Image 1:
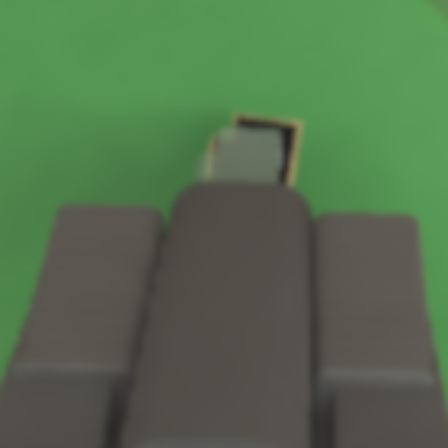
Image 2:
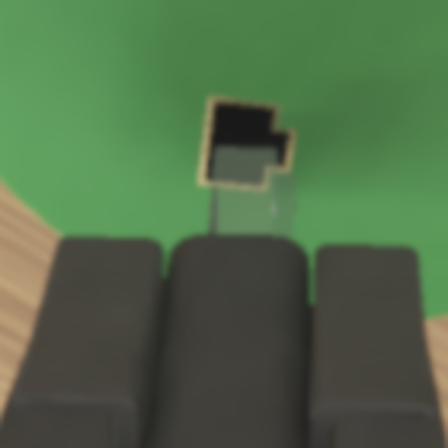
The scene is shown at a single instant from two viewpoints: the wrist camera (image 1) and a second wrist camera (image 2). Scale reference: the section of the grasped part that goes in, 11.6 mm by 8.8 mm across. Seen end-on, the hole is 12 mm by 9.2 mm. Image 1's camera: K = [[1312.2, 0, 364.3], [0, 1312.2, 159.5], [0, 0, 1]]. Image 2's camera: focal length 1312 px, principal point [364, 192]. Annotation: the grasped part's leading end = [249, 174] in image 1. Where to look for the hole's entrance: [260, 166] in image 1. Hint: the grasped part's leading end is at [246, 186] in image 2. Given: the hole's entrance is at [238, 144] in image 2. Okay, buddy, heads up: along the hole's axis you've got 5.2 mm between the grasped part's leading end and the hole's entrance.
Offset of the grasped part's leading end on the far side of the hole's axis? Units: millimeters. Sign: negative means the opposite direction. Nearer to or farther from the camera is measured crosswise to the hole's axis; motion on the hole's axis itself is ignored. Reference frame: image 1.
-2
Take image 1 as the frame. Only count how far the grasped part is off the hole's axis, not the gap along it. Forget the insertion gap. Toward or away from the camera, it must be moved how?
Away from the camera
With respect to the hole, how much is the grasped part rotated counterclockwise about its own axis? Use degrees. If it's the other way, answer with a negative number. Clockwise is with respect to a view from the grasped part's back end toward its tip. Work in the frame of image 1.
+7
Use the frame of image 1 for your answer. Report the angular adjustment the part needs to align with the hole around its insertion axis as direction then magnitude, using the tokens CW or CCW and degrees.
CW 7
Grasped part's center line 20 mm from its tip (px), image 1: [238, 269]
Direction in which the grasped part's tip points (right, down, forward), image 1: [-0.03, -0.46, 0.89]
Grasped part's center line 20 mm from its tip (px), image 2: [237, 318]
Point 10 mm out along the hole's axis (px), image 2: [234, 203]
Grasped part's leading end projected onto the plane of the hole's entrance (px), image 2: [248, 156]
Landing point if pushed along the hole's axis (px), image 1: [251, 152]
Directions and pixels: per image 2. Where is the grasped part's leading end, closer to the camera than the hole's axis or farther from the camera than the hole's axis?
Farther
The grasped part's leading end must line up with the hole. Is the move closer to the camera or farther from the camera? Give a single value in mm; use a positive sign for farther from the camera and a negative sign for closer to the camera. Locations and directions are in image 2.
-2
